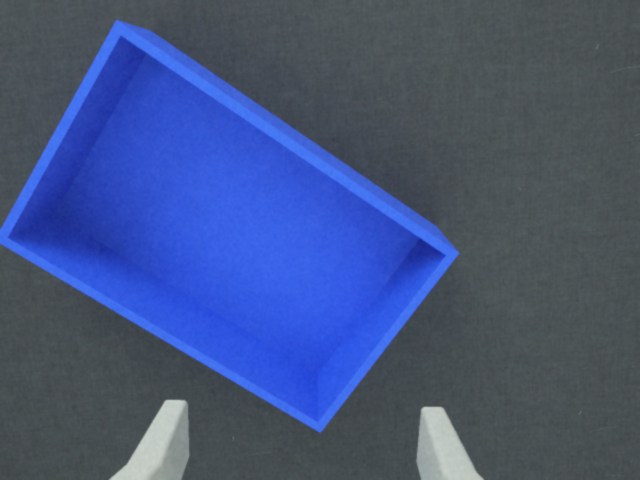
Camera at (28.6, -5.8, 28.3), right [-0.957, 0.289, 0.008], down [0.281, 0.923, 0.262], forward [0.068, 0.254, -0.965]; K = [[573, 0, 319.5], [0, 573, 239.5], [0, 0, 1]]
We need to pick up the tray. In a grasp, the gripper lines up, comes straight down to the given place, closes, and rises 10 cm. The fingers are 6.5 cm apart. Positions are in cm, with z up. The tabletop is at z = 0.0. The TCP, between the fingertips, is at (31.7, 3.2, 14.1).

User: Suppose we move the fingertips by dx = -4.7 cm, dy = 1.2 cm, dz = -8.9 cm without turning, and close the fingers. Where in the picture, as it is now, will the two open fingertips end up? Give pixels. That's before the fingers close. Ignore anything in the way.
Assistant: (344, 305) and (494, 309)

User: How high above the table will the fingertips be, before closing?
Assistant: 5.1 cm

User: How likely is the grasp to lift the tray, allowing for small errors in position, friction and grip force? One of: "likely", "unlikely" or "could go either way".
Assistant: unlikely

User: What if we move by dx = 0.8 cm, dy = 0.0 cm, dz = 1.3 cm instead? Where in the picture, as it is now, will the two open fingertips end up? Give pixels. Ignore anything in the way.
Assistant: (150, 466) and (399, 472)

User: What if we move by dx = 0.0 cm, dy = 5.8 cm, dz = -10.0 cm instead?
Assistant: (275, 409) and (411, 412)

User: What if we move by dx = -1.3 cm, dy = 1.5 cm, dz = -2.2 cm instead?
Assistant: (258, 419) and (458, 424)

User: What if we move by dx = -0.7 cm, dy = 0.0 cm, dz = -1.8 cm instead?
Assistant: (222, 391) and (430, 396)

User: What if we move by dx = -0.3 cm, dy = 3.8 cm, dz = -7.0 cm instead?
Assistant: (263, 406) and (419, 411)
